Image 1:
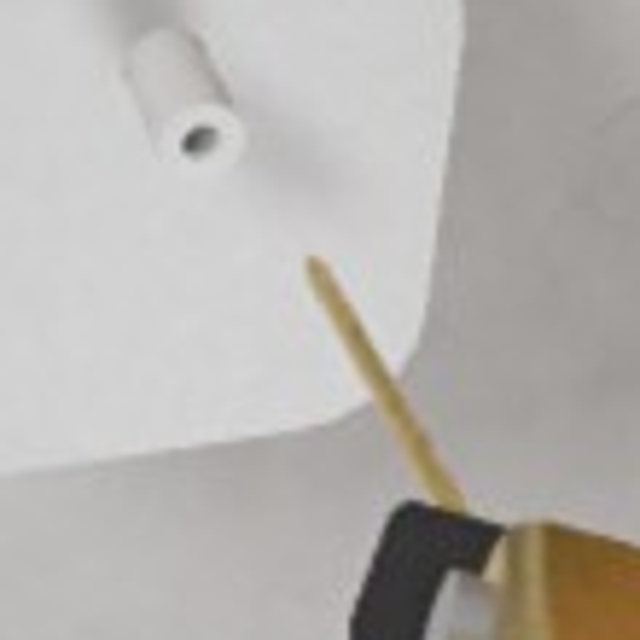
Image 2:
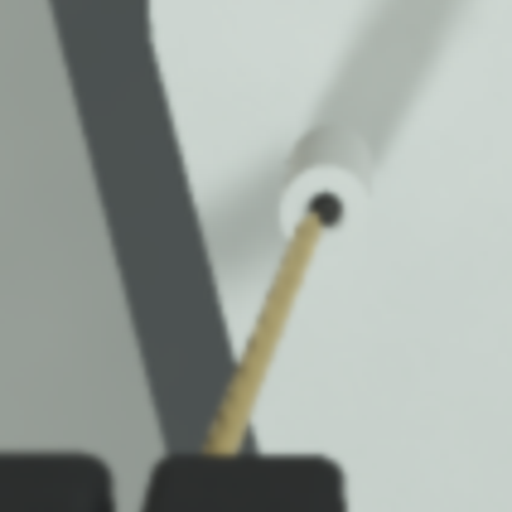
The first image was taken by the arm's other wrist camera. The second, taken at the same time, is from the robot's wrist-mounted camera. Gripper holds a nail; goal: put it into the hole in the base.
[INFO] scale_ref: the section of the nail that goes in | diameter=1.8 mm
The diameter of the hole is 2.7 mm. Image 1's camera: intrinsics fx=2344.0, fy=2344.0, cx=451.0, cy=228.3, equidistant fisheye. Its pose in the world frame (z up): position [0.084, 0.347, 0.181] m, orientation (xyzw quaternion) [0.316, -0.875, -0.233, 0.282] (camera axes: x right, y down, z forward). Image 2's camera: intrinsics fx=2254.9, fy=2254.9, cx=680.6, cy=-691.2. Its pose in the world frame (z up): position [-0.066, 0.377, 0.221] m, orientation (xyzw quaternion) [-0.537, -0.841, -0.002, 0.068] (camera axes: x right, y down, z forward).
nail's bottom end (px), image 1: [307, 254]
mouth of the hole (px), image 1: [202, 143]
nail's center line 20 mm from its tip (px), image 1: [395, 409]
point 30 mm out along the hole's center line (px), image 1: [327, 403]
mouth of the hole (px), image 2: [324, 211]
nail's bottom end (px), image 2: [315, 214]
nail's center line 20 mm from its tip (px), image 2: [262, 345]
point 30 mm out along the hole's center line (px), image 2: [305, 369]
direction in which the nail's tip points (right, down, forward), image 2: [0.00, 0.00, 1.00]
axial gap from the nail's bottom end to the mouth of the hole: 13 mm
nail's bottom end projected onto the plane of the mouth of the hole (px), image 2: [323, 155]
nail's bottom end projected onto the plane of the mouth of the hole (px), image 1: [253, 147]
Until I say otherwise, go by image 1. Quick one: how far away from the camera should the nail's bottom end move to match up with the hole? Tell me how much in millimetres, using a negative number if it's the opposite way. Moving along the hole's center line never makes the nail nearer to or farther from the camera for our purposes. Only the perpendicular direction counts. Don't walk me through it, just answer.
-2
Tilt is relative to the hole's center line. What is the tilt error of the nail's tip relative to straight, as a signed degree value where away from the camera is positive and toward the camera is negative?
+8°
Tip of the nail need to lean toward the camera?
Yes
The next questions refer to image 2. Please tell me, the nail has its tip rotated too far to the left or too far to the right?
Too far to the right.
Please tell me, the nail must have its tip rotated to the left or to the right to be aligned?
To the left.
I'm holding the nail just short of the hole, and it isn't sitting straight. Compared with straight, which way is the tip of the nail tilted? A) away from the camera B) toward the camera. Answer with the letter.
B
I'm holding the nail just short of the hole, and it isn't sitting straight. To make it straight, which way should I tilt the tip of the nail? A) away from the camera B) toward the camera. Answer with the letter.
A
